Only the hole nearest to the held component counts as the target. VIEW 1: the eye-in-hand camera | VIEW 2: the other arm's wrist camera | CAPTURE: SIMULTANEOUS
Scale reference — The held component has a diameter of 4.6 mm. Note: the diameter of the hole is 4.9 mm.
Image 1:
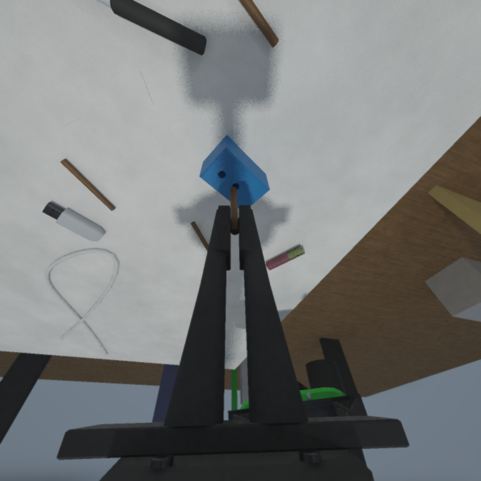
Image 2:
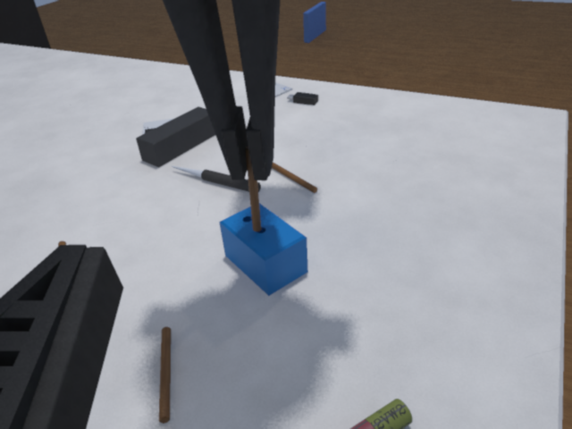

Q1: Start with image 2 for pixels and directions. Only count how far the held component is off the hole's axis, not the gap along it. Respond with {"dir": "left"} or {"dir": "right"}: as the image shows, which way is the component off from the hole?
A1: {"dir": "left"}
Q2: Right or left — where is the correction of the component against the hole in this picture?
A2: Right
